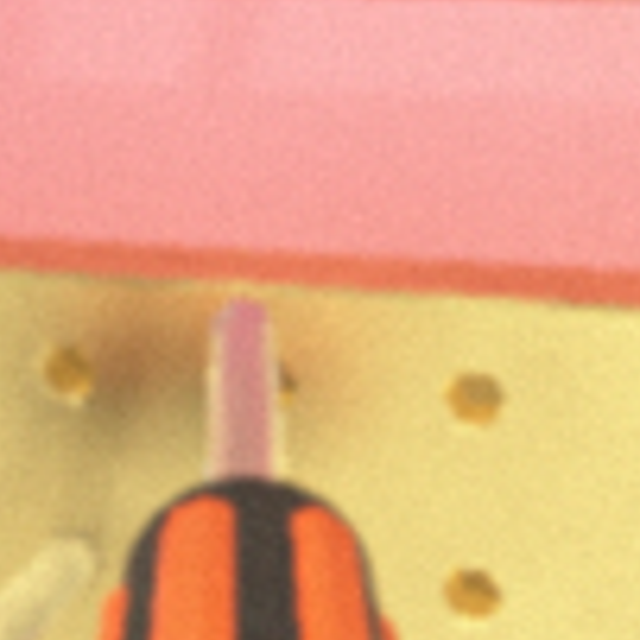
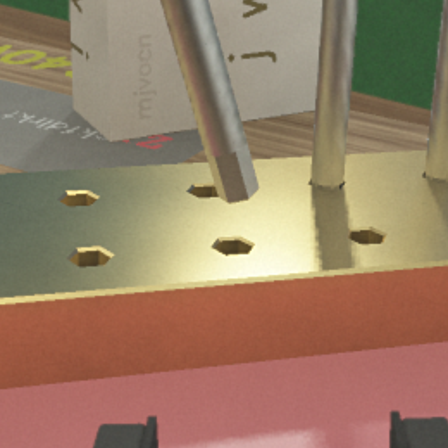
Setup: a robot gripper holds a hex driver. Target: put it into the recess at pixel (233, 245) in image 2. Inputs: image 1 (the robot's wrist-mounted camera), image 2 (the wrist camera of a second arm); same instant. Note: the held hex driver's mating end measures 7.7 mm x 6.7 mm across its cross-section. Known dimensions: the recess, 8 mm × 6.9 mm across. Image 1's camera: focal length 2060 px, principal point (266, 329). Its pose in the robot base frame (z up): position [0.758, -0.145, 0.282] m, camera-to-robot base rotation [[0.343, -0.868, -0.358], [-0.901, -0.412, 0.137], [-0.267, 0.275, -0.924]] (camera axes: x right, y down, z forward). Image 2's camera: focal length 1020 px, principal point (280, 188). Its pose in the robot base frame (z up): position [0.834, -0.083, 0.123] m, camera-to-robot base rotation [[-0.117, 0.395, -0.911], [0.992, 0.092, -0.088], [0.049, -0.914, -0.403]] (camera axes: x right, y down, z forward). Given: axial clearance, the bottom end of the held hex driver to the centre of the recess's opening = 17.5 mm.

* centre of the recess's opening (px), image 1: (264, 387)
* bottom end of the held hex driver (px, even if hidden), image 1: (243, 324)
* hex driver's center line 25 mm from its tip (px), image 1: (244, 388)
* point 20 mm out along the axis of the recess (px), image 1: (221, 435)
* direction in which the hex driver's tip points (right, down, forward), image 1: [-0.02, -0.29, 0.96]
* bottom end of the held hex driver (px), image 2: (239, 194)
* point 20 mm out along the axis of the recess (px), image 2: (236, 152)
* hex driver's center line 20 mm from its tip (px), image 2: (211, 94)
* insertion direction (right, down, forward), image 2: [-0.05, 0.91, 0.40]
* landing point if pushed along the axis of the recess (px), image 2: (236, 279)
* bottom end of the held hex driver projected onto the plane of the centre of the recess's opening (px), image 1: (280, 288)

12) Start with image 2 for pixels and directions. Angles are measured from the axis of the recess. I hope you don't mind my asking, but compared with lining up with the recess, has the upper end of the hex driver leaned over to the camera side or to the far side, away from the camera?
Camera side

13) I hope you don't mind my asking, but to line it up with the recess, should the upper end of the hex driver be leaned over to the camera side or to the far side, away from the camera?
Far side

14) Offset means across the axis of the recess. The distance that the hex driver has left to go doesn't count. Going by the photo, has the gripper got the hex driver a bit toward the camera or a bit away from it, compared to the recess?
A bit toward the camera, 14 mm.

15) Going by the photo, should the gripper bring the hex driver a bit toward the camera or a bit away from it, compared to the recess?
A bit away from the camera, 14 mm.

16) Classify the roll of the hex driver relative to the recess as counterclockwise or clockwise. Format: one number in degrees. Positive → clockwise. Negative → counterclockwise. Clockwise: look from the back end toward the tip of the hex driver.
15

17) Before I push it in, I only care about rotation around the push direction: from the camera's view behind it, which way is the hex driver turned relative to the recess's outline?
Clockwise

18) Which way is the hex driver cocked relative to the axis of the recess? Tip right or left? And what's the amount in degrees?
16 degrees right
